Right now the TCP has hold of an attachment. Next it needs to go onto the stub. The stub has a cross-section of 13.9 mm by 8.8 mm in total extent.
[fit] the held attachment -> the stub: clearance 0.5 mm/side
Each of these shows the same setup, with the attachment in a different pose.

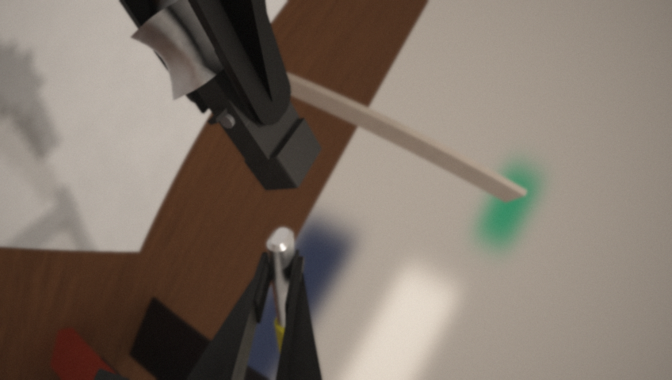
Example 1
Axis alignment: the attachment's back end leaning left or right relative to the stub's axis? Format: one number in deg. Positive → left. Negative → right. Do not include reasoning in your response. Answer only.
28.0

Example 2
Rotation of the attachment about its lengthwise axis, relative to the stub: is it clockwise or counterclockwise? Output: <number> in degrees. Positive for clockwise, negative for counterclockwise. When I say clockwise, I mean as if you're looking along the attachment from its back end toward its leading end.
5.4

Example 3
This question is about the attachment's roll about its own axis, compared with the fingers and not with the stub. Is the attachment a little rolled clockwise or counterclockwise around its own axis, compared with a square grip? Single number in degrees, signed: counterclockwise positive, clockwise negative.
9.7

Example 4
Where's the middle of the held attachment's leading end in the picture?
(293, 169)

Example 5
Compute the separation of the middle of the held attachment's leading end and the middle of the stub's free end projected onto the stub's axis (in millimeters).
32.1 mm

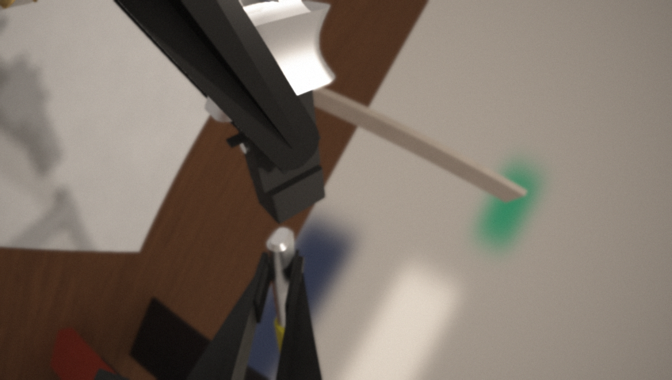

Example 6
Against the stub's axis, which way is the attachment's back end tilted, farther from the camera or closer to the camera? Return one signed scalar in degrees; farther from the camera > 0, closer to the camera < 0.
-2.9

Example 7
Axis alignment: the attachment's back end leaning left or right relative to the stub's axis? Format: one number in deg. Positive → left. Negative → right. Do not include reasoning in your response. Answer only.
7.4

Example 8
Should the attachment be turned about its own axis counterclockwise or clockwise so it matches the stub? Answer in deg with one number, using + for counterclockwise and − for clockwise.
33.8

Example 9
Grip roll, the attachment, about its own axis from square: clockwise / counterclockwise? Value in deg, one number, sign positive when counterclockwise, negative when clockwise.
0.0

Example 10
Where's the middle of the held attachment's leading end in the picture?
(291, 199)

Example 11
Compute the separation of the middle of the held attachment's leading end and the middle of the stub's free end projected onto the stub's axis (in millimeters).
20.5 mm

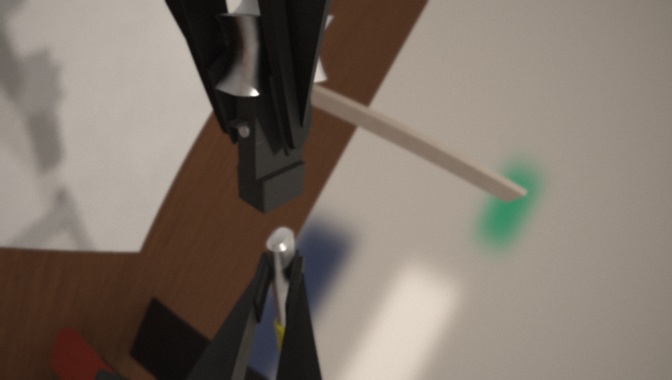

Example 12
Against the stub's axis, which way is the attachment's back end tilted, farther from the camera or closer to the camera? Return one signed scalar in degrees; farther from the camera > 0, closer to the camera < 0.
5.7

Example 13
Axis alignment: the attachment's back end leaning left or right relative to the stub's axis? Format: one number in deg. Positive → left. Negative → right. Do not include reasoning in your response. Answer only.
-3.6

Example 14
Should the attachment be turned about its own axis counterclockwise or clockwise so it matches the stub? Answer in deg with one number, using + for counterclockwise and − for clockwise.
21.4

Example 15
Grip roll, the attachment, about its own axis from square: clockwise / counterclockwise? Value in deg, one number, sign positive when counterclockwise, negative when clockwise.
-21.4

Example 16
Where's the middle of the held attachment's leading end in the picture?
(271, 195)

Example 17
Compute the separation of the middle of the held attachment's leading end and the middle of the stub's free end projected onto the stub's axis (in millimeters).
18.6 mm

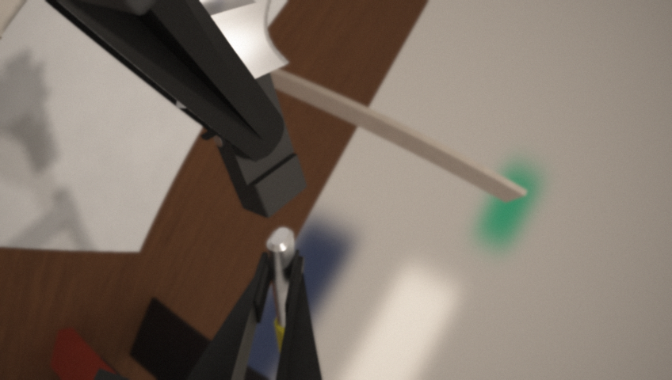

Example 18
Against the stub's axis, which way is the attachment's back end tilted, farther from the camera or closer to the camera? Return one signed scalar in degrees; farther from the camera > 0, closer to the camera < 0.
8.8

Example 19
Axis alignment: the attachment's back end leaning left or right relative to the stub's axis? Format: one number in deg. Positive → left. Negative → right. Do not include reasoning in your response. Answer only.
14.8

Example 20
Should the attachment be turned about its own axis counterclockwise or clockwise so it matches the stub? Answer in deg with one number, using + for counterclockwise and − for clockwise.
20.1

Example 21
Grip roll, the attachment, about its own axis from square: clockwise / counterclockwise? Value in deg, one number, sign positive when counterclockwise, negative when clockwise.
0.7

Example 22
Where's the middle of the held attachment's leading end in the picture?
(275, 197)

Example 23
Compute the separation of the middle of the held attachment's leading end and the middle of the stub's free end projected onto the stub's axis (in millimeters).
21.4 mm

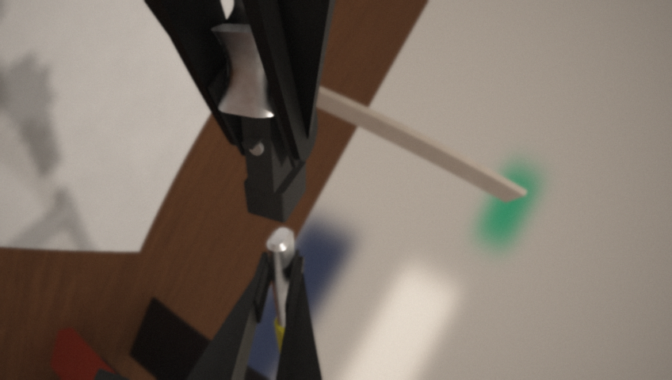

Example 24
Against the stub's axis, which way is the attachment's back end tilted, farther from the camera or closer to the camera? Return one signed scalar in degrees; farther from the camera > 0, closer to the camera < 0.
0.0

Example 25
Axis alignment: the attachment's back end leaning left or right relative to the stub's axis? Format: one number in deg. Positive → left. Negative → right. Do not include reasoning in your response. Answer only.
0.0

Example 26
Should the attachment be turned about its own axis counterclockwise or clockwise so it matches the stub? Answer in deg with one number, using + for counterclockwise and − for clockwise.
0.0

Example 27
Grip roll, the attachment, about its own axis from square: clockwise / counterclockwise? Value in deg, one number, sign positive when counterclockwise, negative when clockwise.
0.0

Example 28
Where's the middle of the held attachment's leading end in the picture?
(277, 200)

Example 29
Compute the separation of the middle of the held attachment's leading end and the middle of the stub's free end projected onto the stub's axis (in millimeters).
18.4 mm

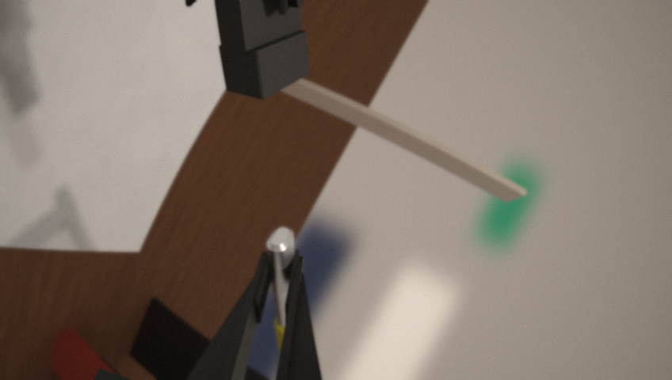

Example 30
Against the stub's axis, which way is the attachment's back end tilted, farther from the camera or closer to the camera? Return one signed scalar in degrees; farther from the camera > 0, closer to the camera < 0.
-1.7

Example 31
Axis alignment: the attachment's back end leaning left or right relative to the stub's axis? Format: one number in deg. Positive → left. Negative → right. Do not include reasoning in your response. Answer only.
4.9

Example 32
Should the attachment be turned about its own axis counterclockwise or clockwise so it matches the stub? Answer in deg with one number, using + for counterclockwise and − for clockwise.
15.0

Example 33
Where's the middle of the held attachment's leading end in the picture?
(268, 81)

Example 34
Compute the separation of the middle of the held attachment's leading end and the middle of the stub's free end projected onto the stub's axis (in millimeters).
64.4 mm

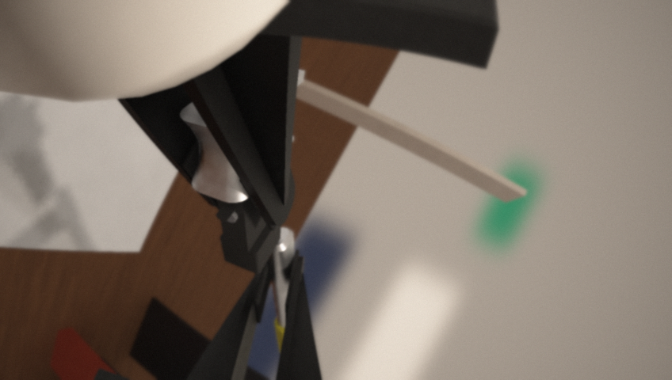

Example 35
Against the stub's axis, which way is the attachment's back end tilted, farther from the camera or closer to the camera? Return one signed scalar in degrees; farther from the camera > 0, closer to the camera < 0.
-3.8

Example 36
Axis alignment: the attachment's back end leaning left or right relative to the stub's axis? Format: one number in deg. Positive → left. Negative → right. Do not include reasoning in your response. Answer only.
-2.7

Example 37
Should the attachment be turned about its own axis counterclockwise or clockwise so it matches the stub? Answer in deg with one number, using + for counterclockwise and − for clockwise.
0.0

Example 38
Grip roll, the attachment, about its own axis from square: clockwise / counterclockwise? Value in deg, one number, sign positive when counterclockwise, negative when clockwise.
-0.1

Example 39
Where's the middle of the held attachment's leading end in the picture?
(253, 248)

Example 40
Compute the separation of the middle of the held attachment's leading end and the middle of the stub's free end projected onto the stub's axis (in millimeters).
1.6 mm

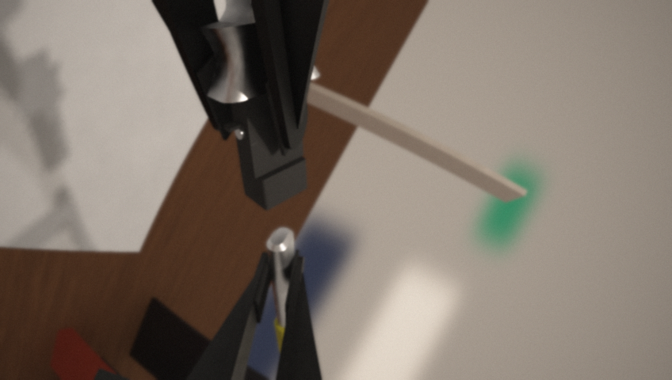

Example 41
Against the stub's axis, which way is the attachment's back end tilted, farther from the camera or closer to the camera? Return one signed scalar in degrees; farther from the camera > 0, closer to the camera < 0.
3.4

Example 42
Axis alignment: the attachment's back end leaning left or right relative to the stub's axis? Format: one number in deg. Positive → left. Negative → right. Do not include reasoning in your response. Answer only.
2.6

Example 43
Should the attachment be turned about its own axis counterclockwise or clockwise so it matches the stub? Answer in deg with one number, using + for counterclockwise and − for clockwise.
26.5

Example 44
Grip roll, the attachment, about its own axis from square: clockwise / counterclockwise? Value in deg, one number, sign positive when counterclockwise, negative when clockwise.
-26.5

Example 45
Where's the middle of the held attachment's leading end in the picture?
(275, 191)

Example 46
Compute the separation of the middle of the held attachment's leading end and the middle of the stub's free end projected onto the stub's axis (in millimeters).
17.0 mm
